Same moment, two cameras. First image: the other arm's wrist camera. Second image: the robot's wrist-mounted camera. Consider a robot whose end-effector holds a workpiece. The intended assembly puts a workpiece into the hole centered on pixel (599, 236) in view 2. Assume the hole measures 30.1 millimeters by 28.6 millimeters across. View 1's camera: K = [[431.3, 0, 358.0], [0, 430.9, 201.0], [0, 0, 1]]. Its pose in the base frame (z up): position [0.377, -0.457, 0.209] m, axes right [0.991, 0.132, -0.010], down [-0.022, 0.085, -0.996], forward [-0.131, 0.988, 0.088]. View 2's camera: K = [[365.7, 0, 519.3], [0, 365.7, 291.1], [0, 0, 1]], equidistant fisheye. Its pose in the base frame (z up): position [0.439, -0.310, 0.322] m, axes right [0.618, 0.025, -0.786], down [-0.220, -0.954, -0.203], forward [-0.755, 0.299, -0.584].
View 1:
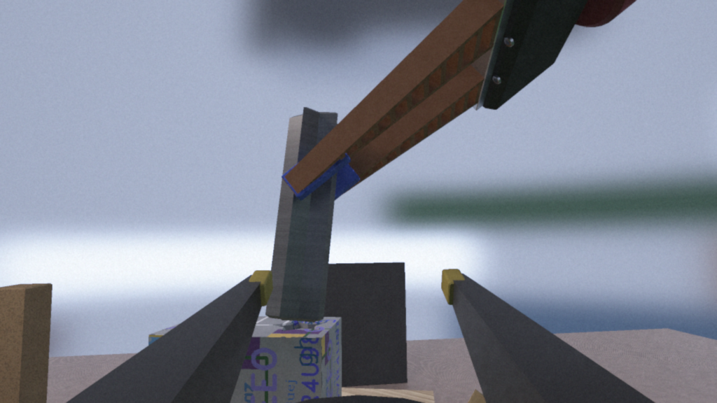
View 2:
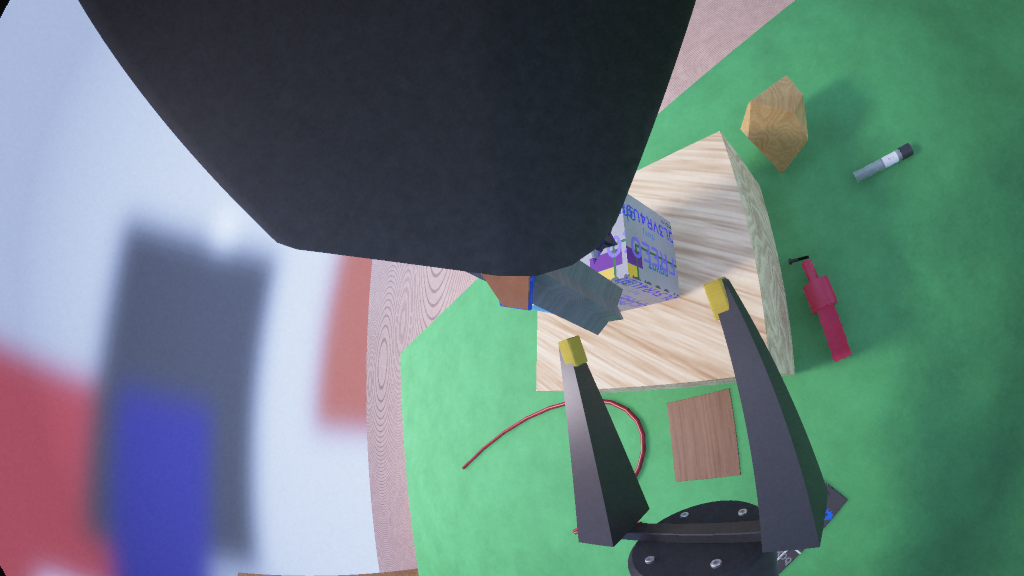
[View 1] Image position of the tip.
[295, 320]
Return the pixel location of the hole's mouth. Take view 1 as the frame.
[299, 325]
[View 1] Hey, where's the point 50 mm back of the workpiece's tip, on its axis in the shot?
[307, 213]
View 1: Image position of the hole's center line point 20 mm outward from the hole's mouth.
[299, 290]
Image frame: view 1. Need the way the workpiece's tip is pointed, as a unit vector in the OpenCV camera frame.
[-0.08, 0.97, -0.23]
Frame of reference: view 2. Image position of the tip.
[606, 310]
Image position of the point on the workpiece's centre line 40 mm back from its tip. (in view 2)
[556, 281]
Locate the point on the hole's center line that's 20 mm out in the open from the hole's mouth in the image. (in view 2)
[577, 226]
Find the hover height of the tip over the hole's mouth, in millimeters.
12.4 mm
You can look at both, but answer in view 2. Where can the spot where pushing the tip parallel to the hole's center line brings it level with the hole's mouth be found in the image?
[620, 313]
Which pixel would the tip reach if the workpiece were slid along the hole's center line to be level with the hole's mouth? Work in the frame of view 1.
[295, 347]
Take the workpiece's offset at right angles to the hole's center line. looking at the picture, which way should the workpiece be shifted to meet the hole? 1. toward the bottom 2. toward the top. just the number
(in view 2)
2
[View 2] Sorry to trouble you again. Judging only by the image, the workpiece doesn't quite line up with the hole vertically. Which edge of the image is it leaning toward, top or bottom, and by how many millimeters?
Bottom, 37.9 mm
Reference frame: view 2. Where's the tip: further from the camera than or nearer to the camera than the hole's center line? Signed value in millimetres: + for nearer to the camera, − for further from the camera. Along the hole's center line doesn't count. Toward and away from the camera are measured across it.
37.0
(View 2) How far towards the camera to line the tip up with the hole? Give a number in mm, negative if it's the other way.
-37.0
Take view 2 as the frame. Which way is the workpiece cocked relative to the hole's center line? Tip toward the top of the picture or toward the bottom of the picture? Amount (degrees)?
Down, 10°
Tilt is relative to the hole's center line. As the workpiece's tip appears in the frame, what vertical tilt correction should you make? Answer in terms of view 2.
Tip tilted up
